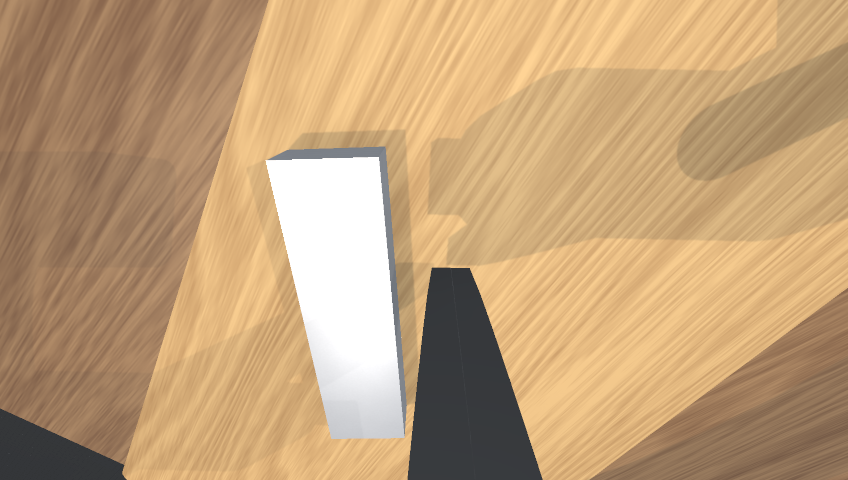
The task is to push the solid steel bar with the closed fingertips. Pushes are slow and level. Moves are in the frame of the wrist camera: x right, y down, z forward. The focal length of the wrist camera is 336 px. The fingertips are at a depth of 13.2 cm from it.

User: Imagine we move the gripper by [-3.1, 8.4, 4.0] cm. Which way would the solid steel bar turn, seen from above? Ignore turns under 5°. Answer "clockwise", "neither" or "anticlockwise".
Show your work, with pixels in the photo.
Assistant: The push goes from [449, 278] to [382, 432].
In the photo, it goes mostly down.
The center of mass is at [354, 314]. Projected to the push's height, it's at [352, 322].
The push's line passes right of the center of mass.
Pushing down, right of the center of mass, turns it clockwise.
Answer: clockwise

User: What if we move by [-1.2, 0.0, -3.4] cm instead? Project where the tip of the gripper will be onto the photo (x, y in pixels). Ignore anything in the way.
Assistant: [418, 291]

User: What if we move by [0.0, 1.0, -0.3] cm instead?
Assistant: [450, 304]

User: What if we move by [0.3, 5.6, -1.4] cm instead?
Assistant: [460, 444]
